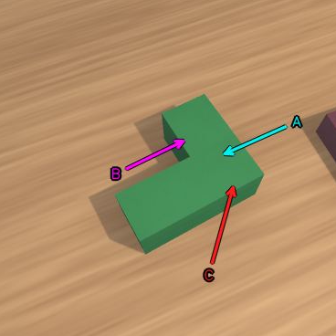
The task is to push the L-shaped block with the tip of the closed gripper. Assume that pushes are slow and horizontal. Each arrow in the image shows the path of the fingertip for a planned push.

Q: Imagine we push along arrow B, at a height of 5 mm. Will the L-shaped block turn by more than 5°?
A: Yes
